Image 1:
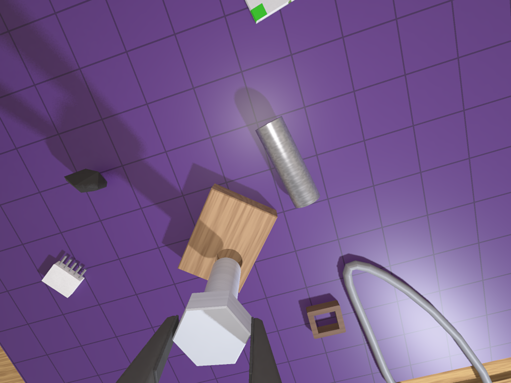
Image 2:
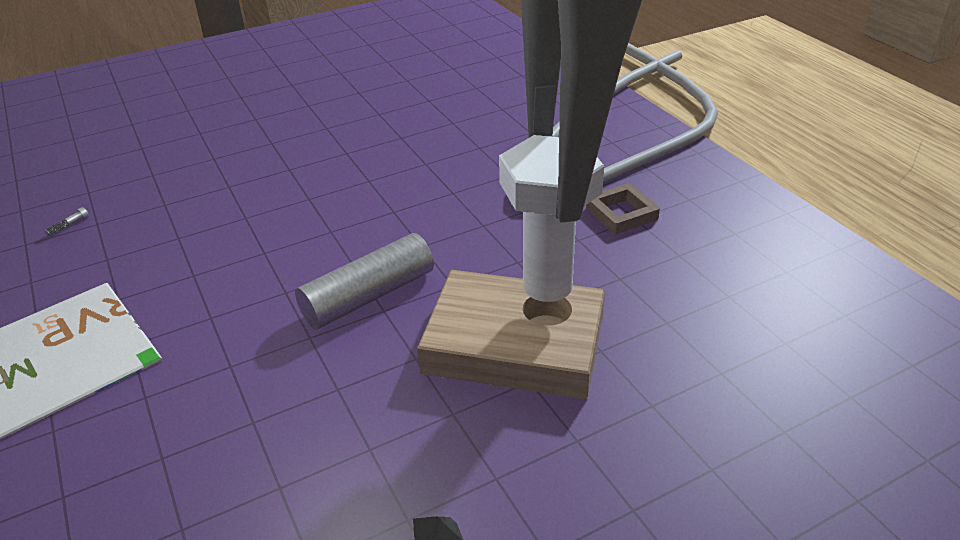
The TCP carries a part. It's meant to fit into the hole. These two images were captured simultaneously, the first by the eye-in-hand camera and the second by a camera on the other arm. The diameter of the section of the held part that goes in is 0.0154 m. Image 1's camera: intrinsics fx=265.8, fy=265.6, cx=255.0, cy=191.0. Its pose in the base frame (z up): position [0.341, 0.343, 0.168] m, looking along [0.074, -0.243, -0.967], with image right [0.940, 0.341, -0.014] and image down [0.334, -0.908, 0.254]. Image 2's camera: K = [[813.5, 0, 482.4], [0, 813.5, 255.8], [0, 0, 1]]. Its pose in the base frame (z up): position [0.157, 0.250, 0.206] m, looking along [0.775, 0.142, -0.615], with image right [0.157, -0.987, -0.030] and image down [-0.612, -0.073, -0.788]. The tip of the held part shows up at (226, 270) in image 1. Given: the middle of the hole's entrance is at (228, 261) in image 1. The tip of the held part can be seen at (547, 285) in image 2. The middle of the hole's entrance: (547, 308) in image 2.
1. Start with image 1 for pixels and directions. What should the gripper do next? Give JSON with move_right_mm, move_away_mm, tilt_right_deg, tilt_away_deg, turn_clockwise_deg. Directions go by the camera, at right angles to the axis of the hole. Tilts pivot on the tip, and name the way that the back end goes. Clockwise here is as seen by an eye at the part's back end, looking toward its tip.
{"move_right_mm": 0.1, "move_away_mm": 0.0, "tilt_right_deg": 0, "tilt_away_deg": 0, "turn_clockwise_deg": 0}
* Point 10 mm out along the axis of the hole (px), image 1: (226, 270)
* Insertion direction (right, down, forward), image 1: [0.01, -0.25, 0.97]
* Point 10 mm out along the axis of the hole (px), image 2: (547, 284)
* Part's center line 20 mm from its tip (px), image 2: (549, 233)
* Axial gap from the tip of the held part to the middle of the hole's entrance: 10 mm
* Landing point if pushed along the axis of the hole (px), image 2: (547, 309)
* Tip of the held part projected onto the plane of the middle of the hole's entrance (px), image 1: (228, 261)
